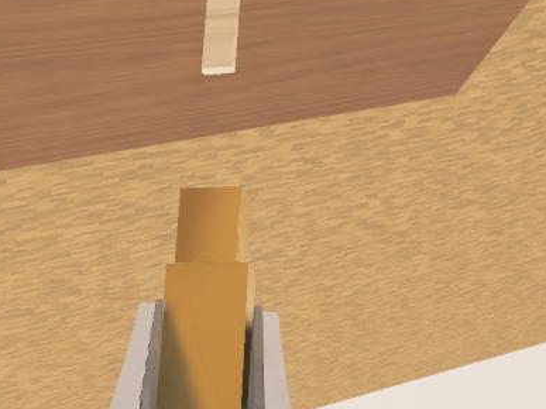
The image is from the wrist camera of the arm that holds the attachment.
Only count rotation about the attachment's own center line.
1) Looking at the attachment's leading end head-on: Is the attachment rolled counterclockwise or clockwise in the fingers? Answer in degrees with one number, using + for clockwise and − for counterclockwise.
14
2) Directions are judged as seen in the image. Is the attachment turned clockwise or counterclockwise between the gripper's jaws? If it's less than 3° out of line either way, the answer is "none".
Counterclockwise
